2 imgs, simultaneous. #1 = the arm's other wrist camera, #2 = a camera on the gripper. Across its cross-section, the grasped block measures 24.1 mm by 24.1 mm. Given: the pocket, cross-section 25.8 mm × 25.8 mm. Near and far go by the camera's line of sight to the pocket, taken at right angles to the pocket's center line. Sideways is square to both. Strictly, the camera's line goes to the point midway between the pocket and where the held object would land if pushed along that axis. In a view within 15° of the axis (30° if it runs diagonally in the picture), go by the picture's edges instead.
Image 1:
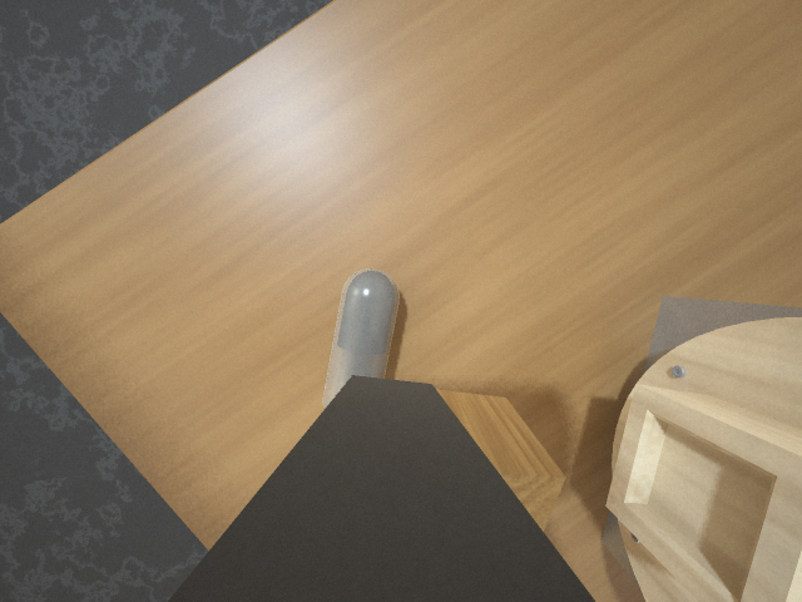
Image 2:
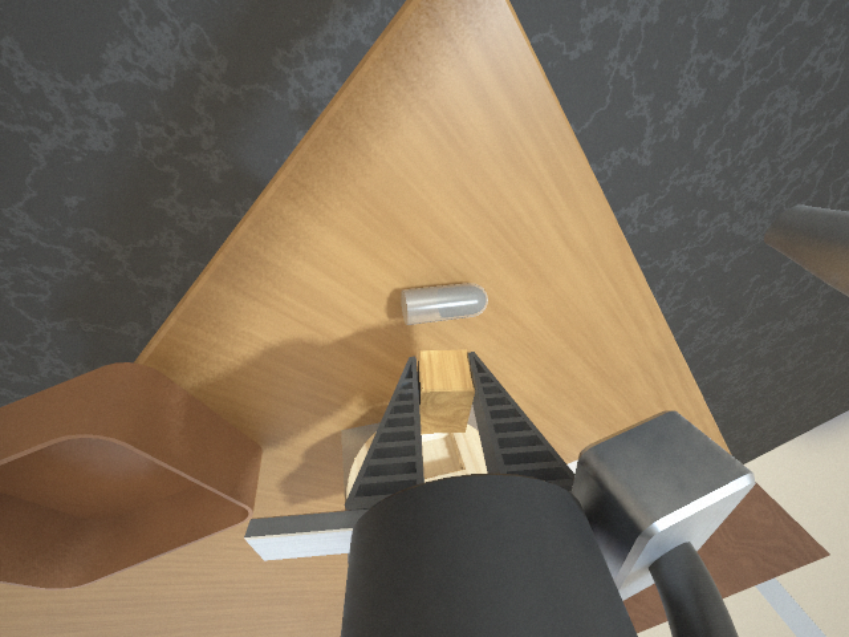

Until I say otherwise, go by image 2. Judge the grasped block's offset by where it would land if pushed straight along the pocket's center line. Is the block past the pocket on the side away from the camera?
No

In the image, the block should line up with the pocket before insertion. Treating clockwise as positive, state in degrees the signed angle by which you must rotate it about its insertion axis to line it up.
-10°

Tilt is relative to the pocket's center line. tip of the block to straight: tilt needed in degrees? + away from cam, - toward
-4°

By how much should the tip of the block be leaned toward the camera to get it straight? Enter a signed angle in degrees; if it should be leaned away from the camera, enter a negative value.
4°

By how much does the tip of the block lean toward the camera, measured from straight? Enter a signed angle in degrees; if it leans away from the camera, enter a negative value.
-4°
